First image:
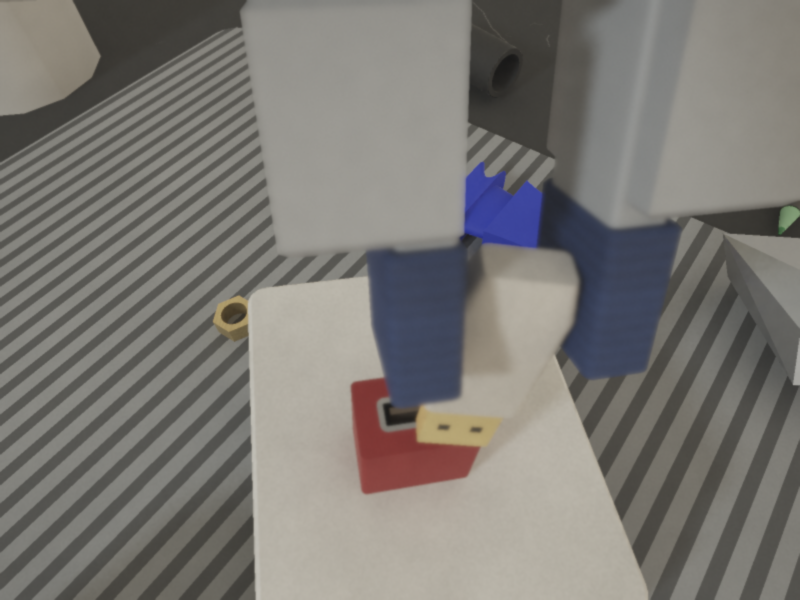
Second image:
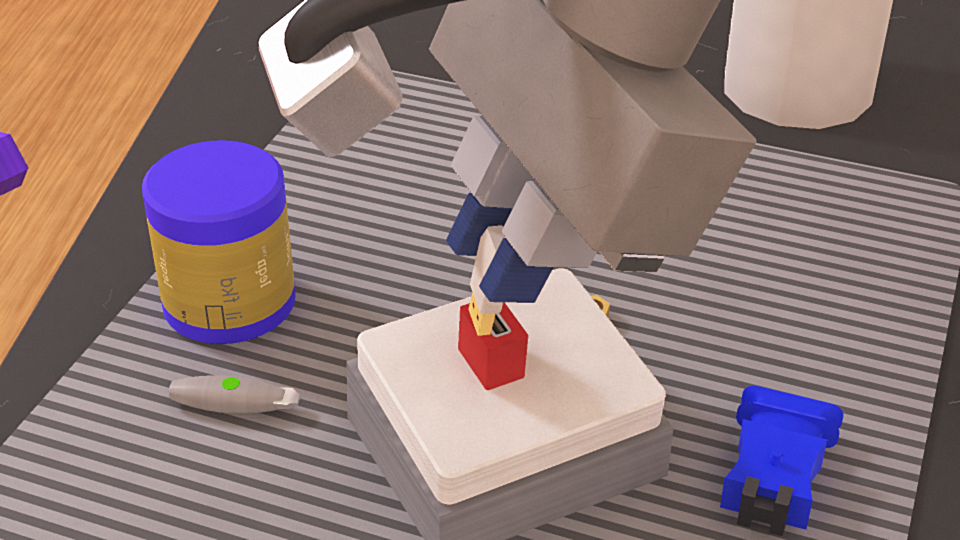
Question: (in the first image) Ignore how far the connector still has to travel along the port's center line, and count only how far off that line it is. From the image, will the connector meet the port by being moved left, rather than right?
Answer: Yes
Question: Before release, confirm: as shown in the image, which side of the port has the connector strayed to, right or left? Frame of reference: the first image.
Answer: Right
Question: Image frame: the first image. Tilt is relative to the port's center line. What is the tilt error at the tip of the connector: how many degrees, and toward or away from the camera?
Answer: 6.4° toward the camera
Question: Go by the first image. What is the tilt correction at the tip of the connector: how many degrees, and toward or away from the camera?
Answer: 6.4° away from the camera
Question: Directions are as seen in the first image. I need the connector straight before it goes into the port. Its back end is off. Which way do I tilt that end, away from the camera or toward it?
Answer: Toward the camera.
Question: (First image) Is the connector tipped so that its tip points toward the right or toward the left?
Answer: Its tip points toward the left.
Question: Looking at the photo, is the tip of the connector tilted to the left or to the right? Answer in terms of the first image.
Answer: To the left.
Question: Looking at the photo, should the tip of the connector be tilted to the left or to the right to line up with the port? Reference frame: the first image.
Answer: To the right.
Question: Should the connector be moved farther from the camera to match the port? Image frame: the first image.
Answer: Yes
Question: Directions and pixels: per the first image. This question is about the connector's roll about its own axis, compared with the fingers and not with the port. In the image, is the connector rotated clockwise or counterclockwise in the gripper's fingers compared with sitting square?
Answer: clockwise
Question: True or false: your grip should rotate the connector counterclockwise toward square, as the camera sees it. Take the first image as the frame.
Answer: True
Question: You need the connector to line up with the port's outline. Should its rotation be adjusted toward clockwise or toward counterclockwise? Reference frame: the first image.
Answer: It should be adjusted toward counterclockwise.
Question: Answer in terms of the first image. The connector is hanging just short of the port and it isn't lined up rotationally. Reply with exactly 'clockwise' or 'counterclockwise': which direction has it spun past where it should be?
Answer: clockwise
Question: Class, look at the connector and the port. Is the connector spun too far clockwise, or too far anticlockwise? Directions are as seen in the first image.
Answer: clockwise
